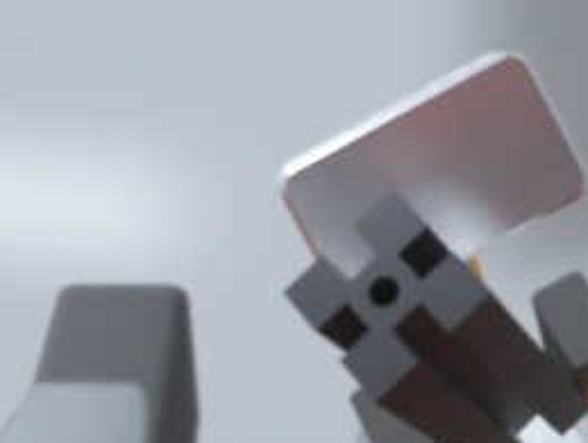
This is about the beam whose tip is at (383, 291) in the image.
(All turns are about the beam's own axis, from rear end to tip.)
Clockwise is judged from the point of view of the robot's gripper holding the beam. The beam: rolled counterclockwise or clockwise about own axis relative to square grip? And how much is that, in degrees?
clockwise, 12.4°

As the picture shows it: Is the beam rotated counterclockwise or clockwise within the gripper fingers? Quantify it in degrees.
counterclockwise, 12.4°

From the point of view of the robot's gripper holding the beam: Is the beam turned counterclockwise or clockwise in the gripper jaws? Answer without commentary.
clockwise

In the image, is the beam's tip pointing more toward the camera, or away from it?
toward
